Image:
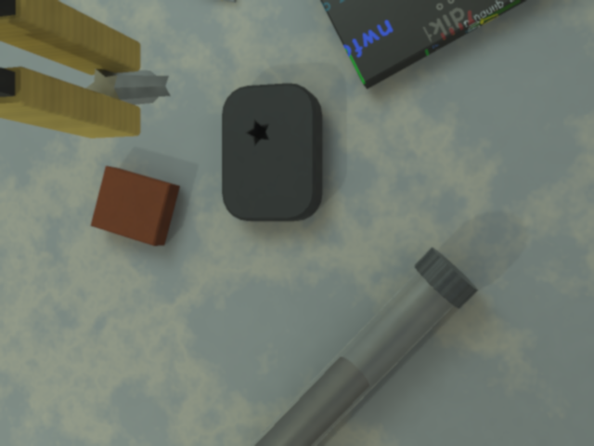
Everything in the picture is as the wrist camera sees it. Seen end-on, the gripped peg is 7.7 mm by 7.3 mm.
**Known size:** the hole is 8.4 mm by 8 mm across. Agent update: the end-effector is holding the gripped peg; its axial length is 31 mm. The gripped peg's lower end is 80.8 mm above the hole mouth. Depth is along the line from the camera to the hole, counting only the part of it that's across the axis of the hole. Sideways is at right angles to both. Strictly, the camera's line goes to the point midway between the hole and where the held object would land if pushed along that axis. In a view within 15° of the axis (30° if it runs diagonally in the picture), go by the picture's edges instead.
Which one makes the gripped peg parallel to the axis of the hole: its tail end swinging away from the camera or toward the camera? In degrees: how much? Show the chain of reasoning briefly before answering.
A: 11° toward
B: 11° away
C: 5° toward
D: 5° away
Tip at (156, 86)
30 mm back along its center line: (104, 88)
If it were straight, that would be at (88, 56)
The difference has a component of 24.4 px toward the camera
At about 4.44 px/mm, that's 24.4 / 4.44 = 5.5 mm
Its tail end leans asin(5.5 / 30) = 11° that way, so its tip points away from the camera
So: B

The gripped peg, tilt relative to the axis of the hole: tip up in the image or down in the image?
up

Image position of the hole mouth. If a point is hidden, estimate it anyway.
(258, 132)

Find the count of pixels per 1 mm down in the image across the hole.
2.9

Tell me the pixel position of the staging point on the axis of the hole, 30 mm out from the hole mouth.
(228, 119)

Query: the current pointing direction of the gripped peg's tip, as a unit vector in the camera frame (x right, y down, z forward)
[0.15, -0.20, 0.97]

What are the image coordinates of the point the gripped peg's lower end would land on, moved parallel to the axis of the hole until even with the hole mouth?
(261, 132)
